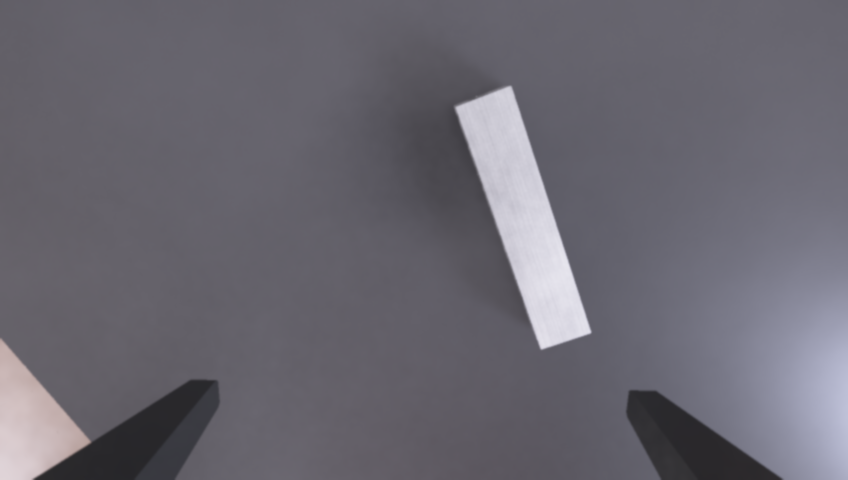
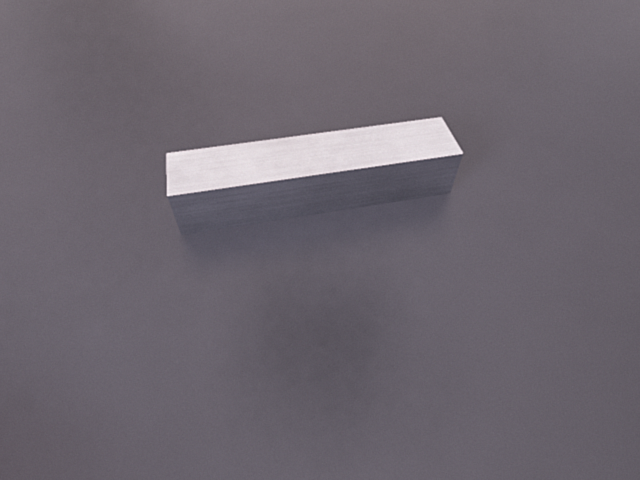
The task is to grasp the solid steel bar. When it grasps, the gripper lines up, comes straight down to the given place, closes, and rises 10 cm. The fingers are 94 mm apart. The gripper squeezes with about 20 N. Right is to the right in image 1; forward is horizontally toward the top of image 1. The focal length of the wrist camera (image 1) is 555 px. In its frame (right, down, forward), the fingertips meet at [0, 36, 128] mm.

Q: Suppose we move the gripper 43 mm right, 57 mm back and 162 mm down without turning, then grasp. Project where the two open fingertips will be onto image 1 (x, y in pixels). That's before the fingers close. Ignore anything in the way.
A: [419, 328] and [594, 332]

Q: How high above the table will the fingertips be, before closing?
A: 3 mm

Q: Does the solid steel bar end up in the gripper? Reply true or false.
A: false

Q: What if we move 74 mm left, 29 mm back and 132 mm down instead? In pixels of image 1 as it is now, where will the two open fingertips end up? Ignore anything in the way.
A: [171, 299] and [369, 304]

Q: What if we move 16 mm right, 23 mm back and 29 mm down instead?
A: [318, 408] and [641, 416]
